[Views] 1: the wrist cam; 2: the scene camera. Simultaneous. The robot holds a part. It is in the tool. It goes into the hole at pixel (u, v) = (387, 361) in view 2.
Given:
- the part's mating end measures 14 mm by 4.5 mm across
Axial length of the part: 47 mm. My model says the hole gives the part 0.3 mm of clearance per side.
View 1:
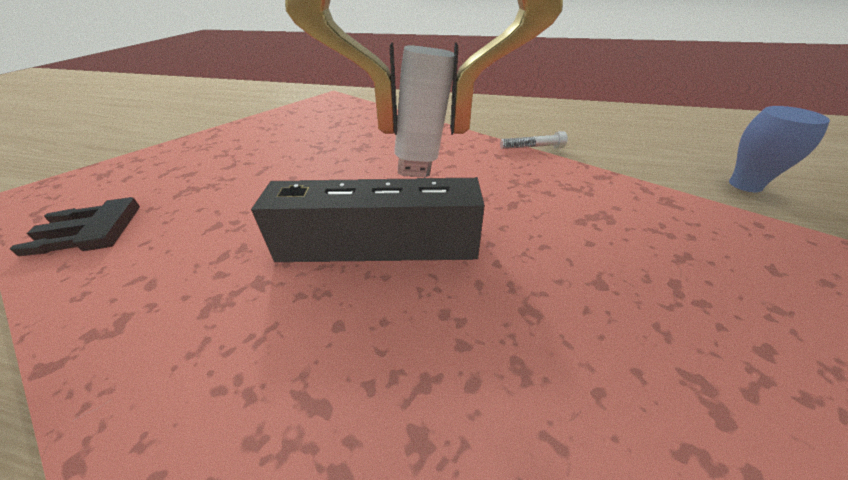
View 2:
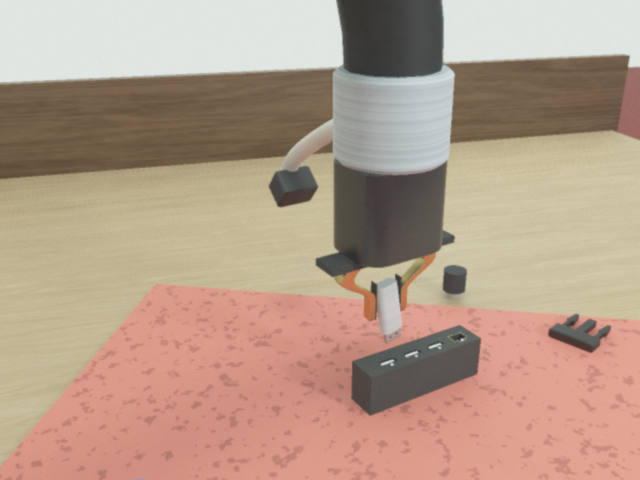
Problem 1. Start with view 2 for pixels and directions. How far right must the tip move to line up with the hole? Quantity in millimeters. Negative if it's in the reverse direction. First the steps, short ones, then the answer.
Tip at (392,338), hole at (387,361)
Gap along the axis ≈ 12.3 mm
Pushed straight in, it lands at (391,353)
Its miss has a component of 3.5 px right
Scale that way ≈ 1.37 px/mm
Offset = 3.5 / 1.37 = 2.6 mm
So: -2.6
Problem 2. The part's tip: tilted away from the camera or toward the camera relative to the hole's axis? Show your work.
Tip at (392,338)
30 mm back along its center line: (387,304)
If it were straight, that would be at (393,302)
The difference has a component of 1.4 px toward the camera
At about 0.65 px/mm, that's 1.4 / 0.65 = 2.2 mm
Its upper end leans asin(2.2 / 30) = 4° that way, so its tip points away from the camera
So: away
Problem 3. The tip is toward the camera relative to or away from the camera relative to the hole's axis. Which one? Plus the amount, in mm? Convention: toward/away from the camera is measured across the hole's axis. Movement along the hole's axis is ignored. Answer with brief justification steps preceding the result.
View 2: tip at (392,338), hole at (387,361)
View 1: tip at (413,174), hole at (434,189)
Let g be the gap along the axis, d the offset away from view 2's camera, and s the offset to the right in view 2
s ≈ 2.6 mm
In view 2 it looks 16.4 mm out along the axis: 0.84 g + 0.54 d = 16.4
In view 1 it looks 6.5 mm out along the axis: 0.85 g - 0.42 d + 0.31 s = 6.5
Solving: g = 12.3 mm, d = 11.3 mm
So: 11.3 mm away
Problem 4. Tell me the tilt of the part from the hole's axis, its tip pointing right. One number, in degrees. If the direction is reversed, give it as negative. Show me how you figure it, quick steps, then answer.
Tip at (392,338)
30 mm back along its center line: (387,304)
If it were straight, that would be at (393,302)
The difference has a component of 5.9 px left
At about 1.4 px/mm, that's 5.9 / 1.4 = 4.2 mm
Its upper end leans asin(4.2 / 30) = 8° that way, so its tip points right
So: 8
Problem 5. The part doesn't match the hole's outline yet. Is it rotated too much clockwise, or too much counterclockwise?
It's rotated too much counterclockwise.
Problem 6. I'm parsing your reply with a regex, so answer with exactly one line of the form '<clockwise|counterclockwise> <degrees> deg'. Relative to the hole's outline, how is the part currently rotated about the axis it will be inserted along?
counterclockwise 5 deg
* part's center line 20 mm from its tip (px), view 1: (419,129)
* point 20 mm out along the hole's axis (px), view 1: (434,149)
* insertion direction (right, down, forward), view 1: [0.02, 0.76, 0.65]
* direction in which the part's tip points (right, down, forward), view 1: [-0.14, 0.73, 0.67]
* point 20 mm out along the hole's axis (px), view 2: (388,337)
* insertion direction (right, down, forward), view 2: [0.00, 0.92, 0.39]
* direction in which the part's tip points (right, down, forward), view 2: [0.15, 0.89, 0.43]
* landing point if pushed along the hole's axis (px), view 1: (414,198)
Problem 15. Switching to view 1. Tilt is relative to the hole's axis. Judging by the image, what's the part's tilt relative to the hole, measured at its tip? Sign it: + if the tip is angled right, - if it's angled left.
-9°
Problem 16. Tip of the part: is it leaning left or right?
Left.
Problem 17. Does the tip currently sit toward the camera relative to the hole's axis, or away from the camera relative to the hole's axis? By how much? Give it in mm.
7.2 mm toward
